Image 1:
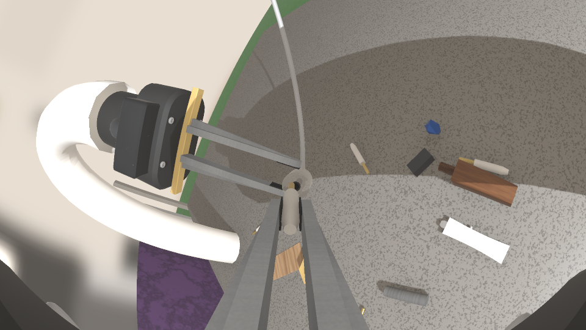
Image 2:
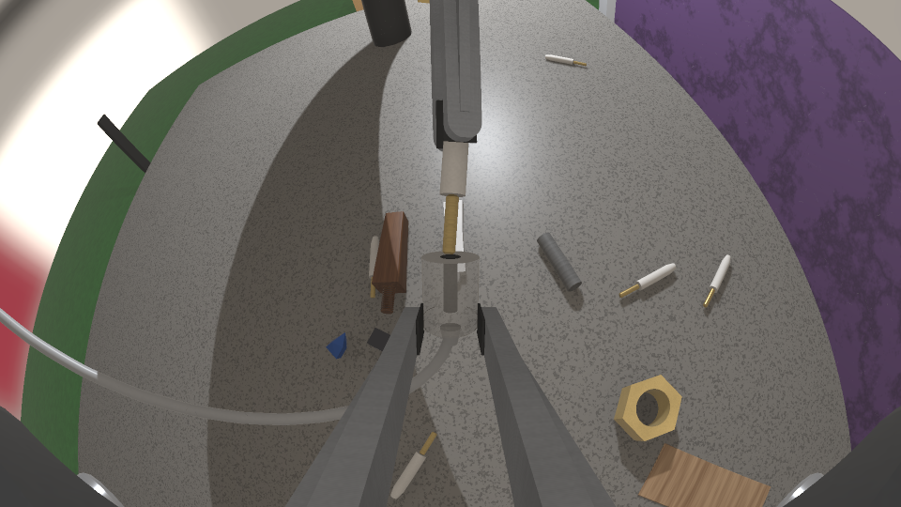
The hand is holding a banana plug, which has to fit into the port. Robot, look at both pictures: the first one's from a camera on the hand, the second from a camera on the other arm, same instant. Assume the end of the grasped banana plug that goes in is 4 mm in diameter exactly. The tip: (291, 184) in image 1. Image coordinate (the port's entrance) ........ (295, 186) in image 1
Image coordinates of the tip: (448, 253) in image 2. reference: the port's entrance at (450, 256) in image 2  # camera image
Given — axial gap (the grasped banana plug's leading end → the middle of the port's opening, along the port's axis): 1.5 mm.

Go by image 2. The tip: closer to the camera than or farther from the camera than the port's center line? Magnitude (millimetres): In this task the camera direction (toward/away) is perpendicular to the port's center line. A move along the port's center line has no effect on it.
Closer, 2.7 mm

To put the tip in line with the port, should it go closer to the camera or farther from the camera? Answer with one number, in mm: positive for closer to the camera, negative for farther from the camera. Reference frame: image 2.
-2.7
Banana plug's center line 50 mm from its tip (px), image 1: (290, 222)
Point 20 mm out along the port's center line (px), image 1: (290, 193)

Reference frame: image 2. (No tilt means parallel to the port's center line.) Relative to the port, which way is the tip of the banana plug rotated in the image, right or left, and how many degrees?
Left, 3.8 degrees

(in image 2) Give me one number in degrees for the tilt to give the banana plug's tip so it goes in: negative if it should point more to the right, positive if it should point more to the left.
-3.8°

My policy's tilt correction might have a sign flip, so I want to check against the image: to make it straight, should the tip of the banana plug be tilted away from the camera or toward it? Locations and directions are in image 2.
The tip should be tilted away from the camera.

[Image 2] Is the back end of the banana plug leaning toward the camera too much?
No
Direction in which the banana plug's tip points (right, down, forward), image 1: [0.00, -0.23, 0.97]
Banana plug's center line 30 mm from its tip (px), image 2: (455, 157)
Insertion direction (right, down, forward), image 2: [0.00, 0.98, 0.21]
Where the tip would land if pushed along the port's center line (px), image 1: (291, 184)
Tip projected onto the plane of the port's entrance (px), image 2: (448, 258)

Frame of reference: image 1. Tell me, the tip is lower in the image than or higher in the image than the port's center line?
Higher

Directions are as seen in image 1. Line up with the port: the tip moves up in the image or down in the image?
Down
